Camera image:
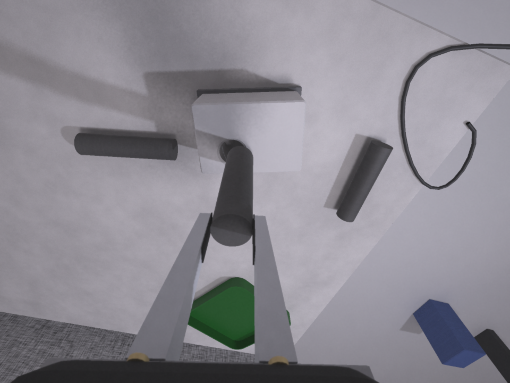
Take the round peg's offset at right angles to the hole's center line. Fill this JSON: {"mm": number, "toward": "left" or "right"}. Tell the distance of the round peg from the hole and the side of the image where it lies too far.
{"mm": 8.0, "toward": "right"}
